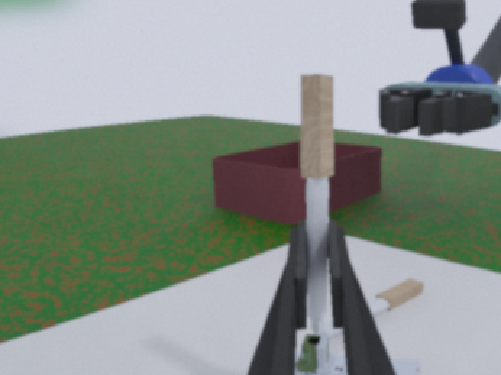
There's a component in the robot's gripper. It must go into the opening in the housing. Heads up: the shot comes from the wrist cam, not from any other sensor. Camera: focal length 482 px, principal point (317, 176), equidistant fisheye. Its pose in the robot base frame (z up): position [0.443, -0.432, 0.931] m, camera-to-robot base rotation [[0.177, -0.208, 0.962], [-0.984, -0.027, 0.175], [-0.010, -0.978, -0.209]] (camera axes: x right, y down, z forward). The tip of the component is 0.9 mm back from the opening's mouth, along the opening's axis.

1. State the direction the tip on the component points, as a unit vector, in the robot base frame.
[-0.07, 0.00, -1.00]
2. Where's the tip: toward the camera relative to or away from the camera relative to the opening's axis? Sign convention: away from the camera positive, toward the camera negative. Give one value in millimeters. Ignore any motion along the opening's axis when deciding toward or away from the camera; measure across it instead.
3.8
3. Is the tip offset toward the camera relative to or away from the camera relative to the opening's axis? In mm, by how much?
Away, 3.8 mm
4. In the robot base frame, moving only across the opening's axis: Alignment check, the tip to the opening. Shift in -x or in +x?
-x
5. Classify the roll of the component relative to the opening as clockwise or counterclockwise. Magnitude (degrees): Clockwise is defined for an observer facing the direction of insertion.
Can't tell exactly from this view: somewhere between 38° clockwise and 10° counterclockwise. A closer look or another angle would help.
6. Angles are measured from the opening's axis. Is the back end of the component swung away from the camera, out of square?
Yes
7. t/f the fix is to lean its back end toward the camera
true
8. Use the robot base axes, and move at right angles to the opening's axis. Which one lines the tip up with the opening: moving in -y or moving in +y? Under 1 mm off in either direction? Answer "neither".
neither
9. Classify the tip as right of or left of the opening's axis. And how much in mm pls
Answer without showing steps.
Right, 0.8 mm
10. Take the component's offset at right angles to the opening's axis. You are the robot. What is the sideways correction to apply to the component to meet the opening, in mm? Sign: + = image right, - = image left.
-0.8 mm
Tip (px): (317, 332)
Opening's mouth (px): (315, 340)
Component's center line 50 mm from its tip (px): (317, 182)
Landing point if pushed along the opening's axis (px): (317, 334)
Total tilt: 4°
